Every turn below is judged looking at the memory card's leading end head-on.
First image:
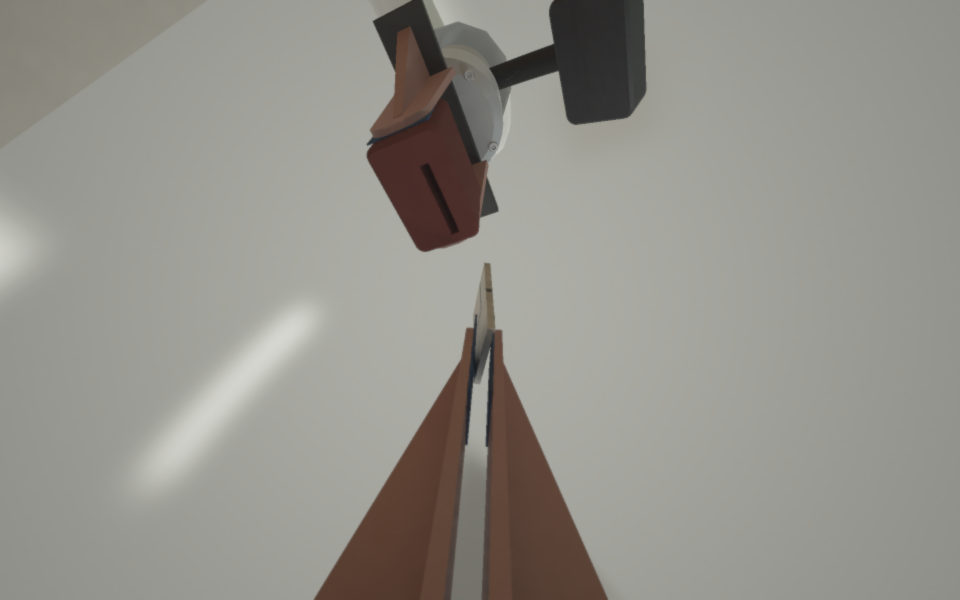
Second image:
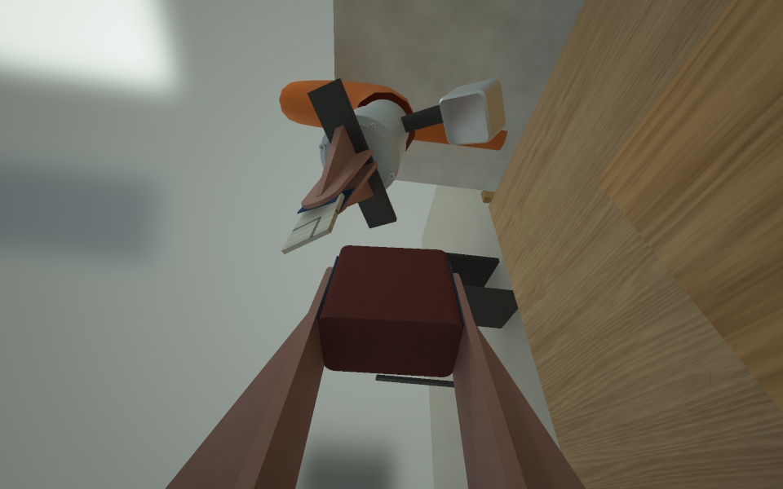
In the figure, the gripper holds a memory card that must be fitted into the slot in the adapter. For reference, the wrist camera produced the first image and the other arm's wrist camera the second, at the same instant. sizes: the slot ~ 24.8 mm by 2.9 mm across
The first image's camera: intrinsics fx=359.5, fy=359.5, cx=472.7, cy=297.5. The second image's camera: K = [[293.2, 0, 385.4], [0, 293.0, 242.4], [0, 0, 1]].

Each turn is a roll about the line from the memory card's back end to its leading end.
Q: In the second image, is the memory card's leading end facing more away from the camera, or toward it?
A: toward
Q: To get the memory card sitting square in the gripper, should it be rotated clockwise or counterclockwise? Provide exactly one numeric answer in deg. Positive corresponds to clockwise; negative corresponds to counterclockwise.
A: +7
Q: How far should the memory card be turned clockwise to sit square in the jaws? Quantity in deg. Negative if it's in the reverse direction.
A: +7
